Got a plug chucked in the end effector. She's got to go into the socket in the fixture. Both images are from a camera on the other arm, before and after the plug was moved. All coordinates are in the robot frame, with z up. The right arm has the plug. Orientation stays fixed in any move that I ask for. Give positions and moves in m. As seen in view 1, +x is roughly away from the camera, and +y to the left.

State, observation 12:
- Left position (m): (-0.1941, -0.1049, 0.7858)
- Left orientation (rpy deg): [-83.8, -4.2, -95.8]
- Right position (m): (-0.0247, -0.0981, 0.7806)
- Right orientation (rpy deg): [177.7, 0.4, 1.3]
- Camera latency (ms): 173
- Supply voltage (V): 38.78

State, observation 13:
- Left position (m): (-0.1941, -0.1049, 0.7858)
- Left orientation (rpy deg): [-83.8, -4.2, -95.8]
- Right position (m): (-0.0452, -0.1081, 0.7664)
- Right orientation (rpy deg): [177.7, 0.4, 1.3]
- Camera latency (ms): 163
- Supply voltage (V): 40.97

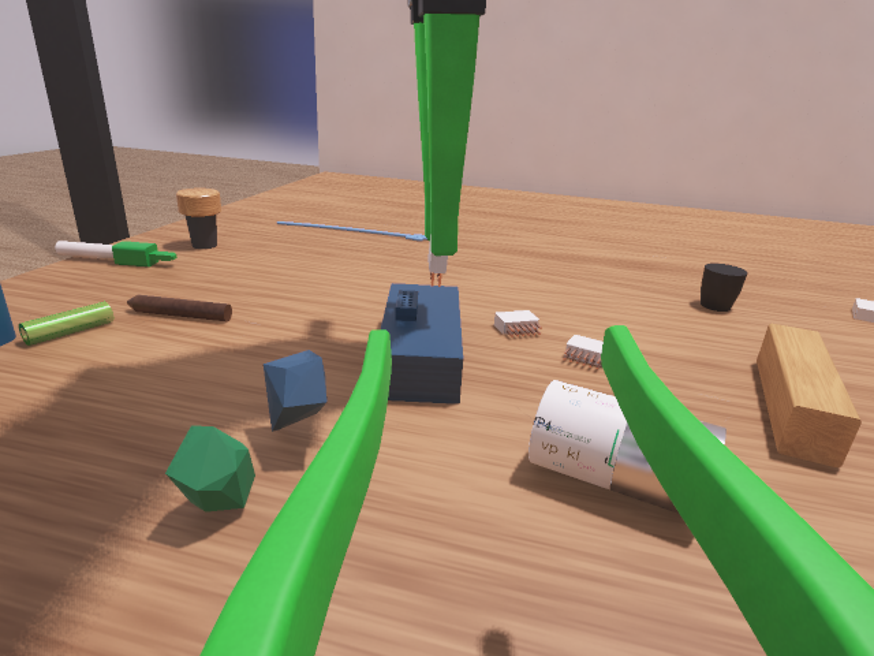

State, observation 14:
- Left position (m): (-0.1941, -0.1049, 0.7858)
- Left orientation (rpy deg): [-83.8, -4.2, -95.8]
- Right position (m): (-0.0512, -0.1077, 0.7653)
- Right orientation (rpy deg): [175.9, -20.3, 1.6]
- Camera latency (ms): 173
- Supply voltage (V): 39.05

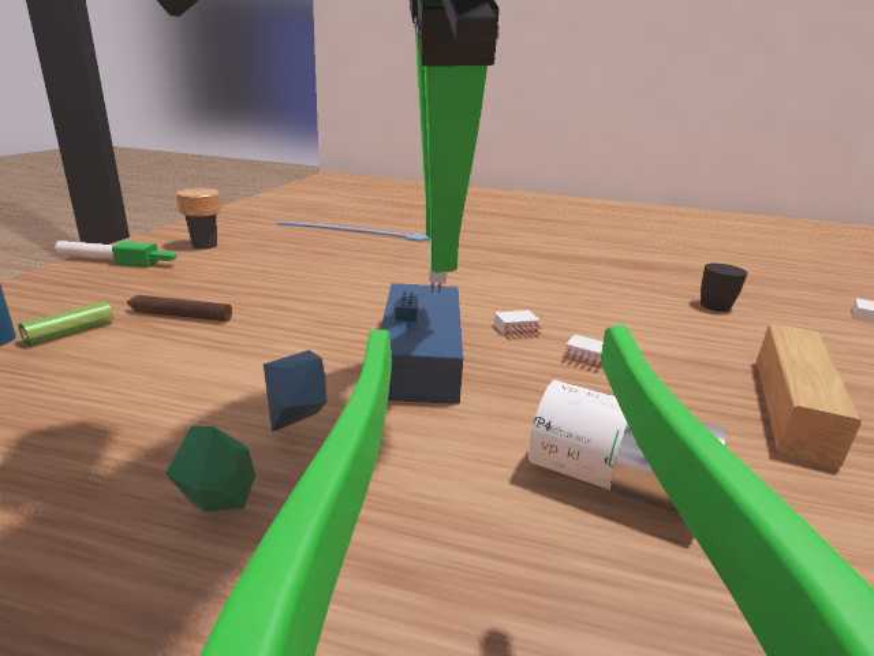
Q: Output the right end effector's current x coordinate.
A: -0.0512
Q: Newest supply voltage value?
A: 39.05 V
